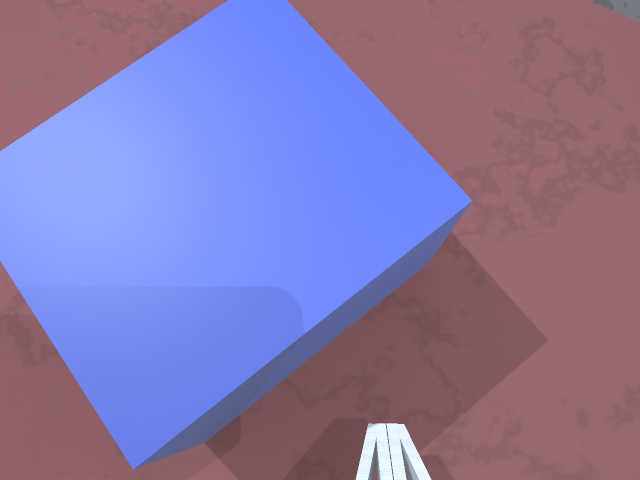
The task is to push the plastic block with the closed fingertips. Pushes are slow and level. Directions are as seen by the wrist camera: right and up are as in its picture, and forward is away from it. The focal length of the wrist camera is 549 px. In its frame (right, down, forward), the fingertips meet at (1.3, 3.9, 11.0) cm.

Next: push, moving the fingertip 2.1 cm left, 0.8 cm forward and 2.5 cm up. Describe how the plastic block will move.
It slides along with almost no turn.
